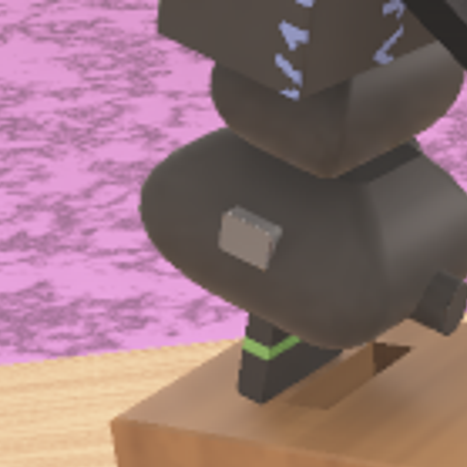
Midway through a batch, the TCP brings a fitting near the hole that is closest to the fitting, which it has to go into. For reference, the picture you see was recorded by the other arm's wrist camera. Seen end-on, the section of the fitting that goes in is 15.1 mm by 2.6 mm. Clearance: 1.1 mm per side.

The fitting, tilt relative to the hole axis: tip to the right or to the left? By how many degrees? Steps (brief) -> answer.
Tip at (291, 373)
30 mm back along its center line: (350, 33)
If it were straight, that would be at (252, 7)
The difference has a component of 94.9 px to the right
At about 12.42 px/mm, that's 94.9 / 12.42 = 7.6 mm
Its tail end leans asin(7.6 / 30) = 15° that way, so its tip points to the left
=> 15° left
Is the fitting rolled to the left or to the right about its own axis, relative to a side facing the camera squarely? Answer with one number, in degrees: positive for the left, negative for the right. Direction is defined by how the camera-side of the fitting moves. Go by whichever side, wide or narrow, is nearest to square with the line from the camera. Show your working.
Across its tip, its midline runs from (280, 367) to (302, 379)
Square to the camera, that would run from (278, 370) to (304, 376)
So it's rolled about 26° to the left
=> 26
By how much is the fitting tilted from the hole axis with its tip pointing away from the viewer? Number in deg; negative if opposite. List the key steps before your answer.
If it were straight, the fitting would be seen about 70° from end-on
It's seen about 62° from end-on
Its tail end leans 70 - 62 = 8° toward the viewer, so its tip points away from the viewer
=> 8
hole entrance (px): (350, 374)
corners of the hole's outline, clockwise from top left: (281, 402), (372, 341), (415, 347), (327, 410)
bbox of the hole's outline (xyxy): [281, 341, 415, 410]
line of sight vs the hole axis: 70°
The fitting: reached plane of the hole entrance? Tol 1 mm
yes
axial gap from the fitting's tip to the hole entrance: 0.6 mm
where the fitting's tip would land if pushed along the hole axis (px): (292, 379)
